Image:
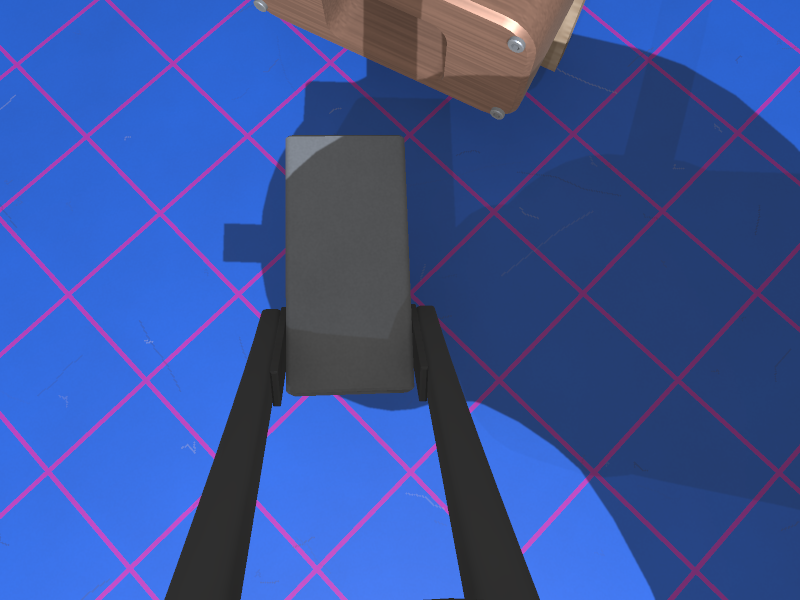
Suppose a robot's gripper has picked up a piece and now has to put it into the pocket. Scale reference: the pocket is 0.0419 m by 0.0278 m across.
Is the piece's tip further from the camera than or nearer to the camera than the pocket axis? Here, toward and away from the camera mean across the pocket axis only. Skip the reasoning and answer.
Further

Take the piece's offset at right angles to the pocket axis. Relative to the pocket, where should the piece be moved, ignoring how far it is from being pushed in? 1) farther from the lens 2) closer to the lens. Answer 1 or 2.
2

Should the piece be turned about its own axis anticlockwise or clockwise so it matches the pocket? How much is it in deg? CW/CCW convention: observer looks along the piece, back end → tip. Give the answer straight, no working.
5° anticlockwise

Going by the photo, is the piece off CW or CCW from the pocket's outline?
It's off 5° CW.

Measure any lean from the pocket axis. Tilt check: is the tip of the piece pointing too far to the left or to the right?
left

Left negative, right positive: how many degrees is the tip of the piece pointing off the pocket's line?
-28°
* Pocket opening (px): (383, 32)
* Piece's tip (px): (345, 149)
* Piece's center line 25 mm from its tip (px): (347, 227)
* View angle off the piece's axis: 65°
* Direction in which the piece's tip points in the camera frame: [-0.04, -0.98, 0.19]
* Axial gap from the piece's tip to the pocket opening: 35 mm
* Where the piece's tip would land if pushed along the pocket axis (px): (397, 59)
